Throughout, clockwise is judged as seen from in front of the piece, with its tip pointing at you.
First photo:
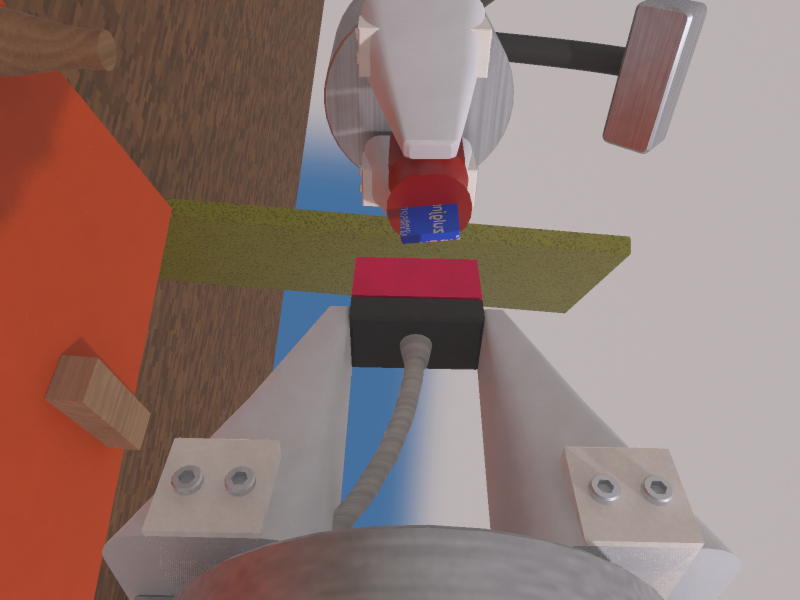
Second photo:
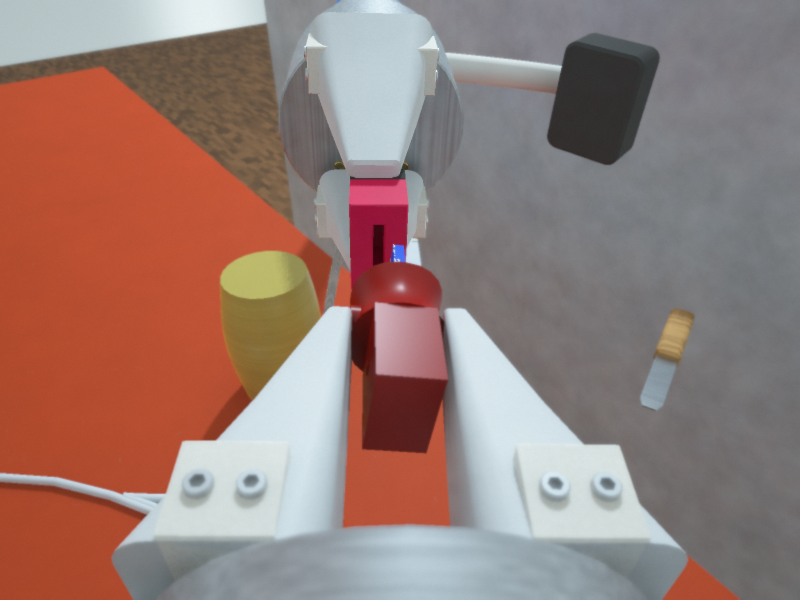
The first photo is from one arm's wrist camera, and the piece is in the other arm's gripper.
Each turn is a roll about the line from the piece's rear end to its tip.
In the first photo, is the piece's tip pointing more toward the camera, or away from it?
toward
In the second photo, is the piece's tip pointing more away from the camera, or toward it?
away
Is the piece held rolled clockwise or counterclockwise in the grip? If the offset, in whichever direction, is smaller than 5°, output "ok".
counterclockwise
